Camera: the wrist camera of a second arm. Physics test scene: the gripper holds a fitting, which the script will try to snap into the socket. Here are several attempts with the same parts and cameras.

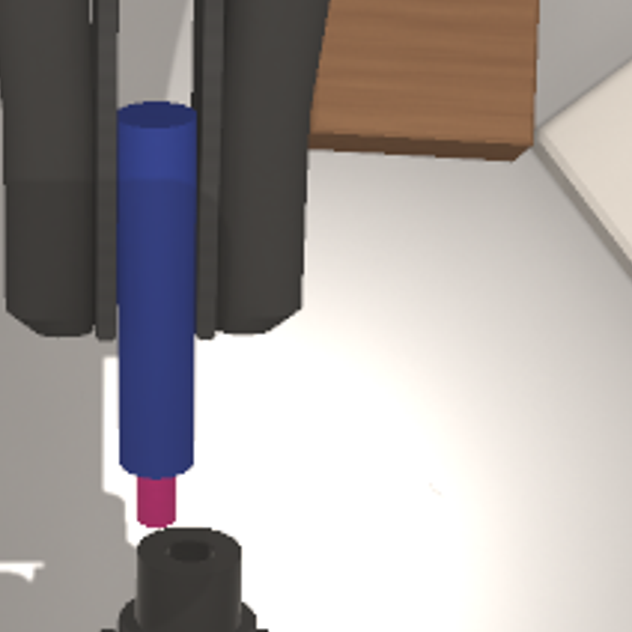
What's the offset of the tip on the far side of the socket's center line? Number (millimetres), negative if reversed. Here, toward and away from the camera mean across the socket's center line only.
0.0
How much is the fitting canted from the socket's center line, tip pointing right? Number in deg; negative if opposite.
1
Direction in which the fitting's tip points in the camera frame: [0.02, 0.91, 0.42]
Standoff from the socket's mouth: 2.9 mm

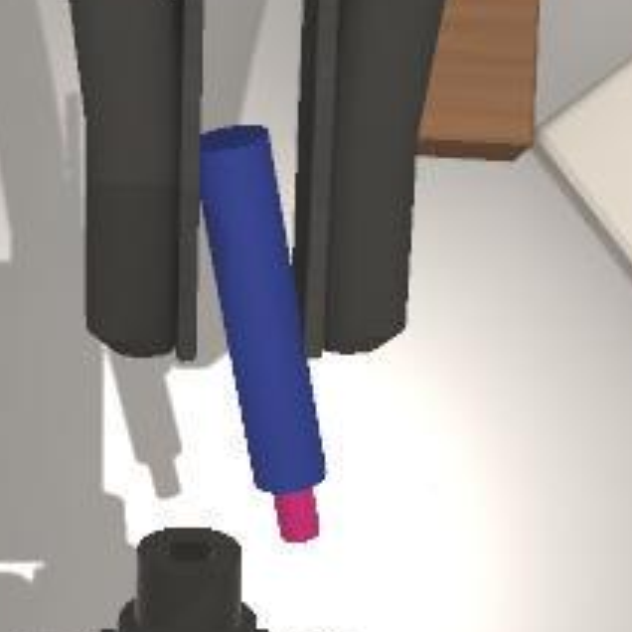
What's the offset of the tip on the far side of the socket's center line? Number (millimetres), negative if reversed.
2.8
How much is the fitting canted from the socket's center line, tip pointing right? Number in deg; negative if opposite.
11
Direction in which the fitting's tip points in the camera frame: [0.20, 0.91, 0.35]
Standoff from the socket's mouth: 0.5 mm

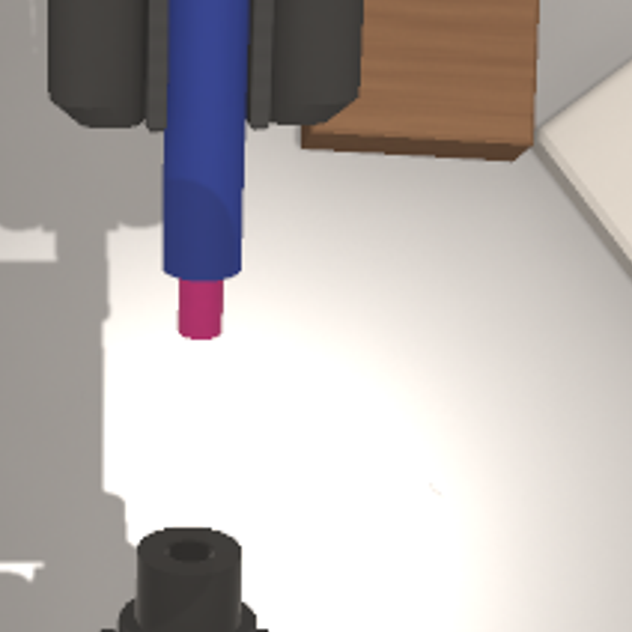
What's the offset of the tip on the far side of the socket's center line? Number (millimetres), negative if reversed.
-2.7
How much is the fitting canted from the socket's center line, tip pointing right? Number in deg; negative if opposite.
0
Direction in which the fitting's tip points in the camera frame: [0.00, 0.93, 0.37]
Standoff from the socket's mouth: 20.8 mm

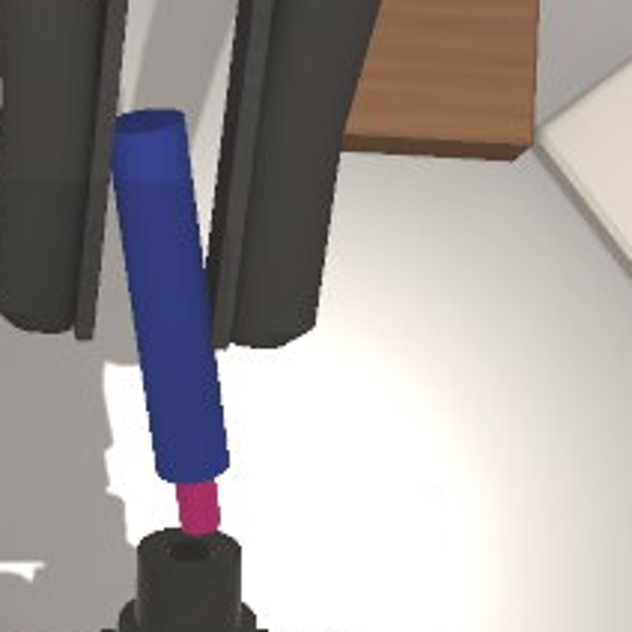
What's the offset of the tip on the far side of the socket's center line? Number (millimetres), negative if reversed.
0.4
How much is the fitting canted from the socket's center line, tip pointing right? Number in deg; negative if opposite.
8
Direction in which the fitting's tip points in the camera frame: [0.15, 0.92, 0.37]
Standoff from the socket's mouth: 2.2 mm

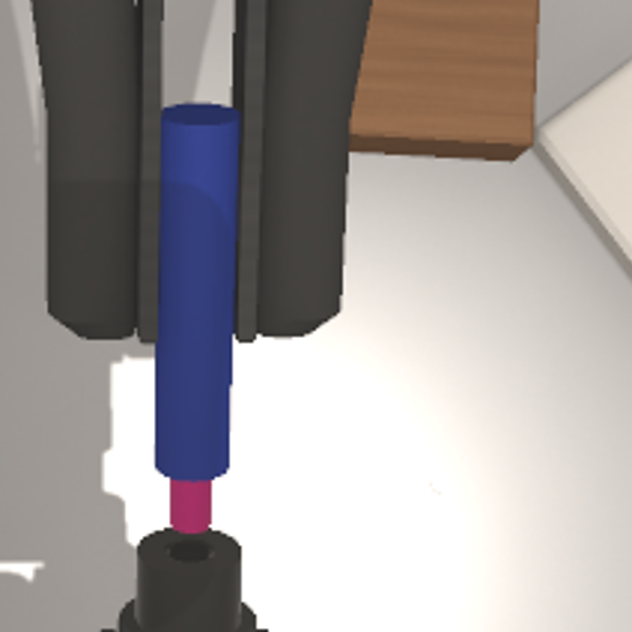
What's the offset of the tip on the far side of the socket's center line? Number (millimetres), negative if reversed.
0.0
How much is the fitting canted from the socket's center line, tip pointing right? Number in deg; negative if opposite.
0
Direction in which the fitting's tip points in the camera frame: [0.00, 0.93, 0.37]
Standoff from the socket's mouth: 2.4 mm

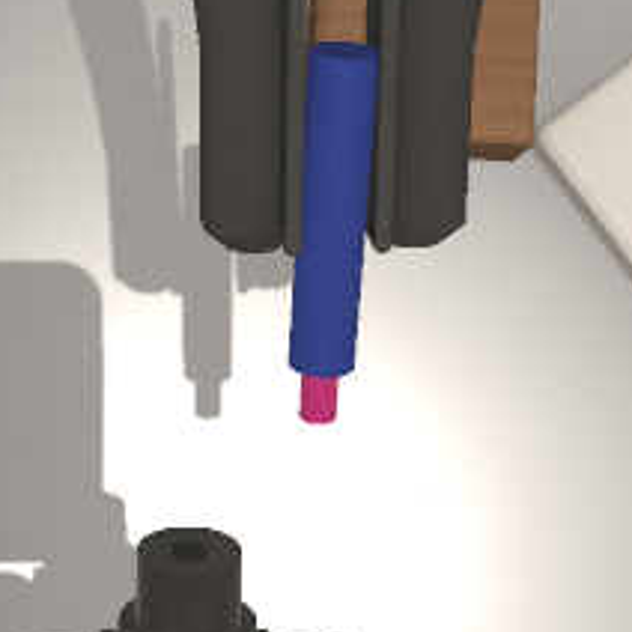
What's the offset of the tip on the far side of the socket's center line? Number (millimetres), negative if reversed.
25.3
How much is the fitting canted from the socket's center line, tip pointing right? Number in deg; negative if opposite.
-1
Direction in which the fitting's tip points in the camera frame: [-0.02, 0.93, 0.37]
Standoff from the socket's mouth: 1.2 mm

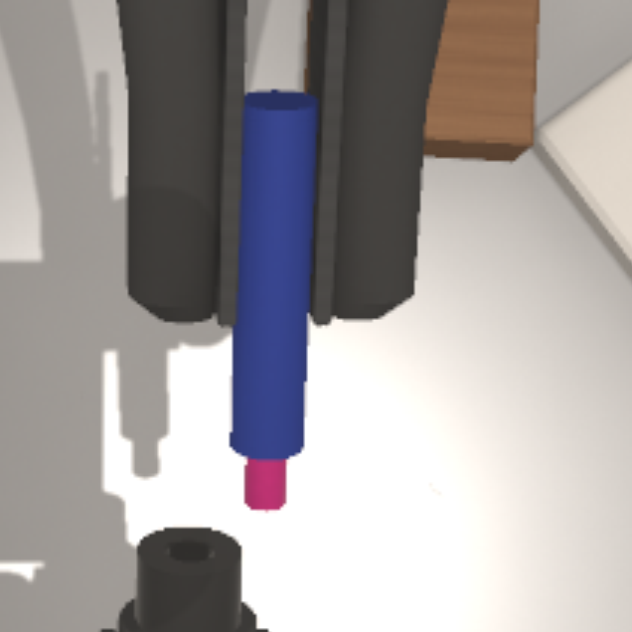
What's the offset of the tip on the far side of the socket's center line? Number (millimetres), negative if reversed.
5.1
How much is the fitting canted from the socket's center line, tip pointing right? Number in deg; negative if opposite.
0
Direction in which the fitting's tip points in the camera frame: [0.00, 0.94, 0.35]
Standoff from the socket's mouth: 2.0 mm

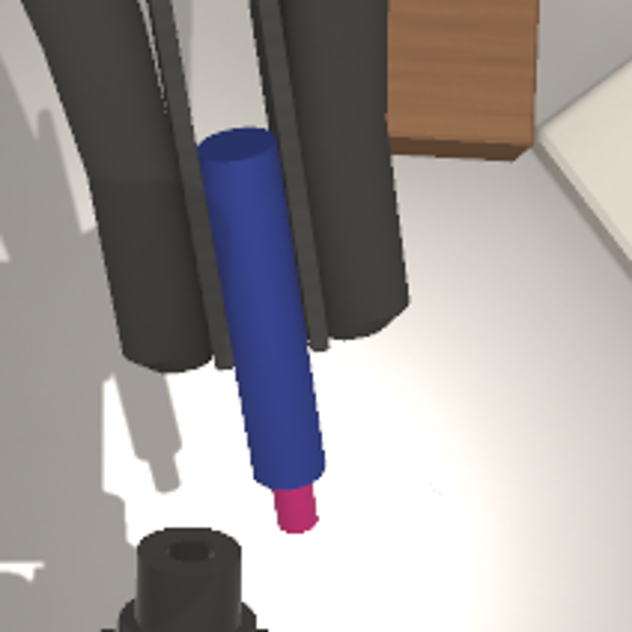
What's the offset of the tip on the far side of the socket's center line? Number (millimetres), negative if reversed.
3.8
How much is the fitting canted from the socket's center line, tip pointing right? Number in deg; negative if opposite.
10
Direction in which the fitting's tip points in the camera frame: [0.18, 0.87, 0.46]
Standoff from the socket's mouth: 1.0 mm
